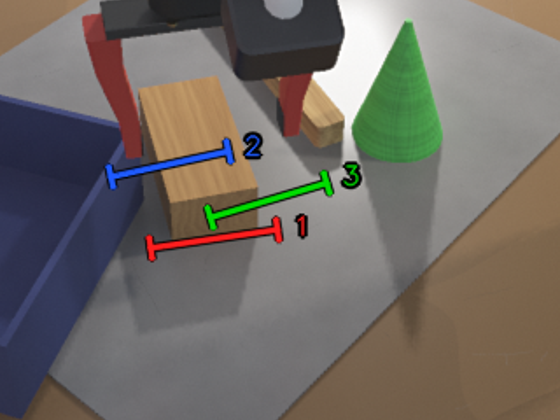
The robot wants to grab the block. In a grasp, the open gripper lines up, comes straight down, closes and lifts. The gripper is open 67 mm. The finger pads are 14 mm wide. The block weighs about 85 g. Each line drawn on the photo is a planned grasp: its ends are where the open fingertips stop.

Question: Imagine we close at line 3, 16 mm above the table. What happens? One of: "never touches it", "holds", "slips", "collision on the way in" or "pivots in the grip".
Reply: collision on the way in
